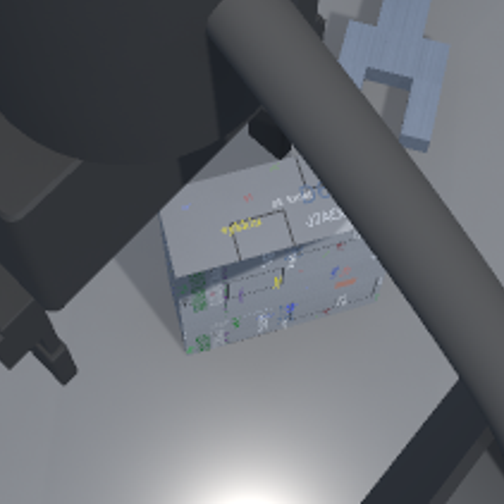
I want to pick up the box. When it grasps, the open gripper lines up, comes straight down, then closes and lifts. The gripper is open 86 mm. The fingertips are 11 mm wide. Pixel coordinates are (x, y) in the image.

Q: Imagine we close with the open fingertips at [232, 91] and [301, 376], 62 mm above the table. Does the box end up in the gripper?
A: Yes
